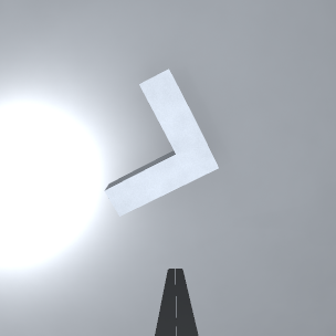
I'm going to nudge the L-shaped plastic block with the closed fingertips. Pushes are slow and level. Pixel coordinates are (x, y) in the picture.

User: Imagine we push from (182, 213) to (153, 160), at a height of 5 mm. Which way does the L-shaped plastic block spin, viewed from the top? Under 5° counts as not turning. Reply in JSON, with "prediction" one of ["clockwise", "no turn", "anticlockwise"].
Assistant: {"prediction": "clockwise"}
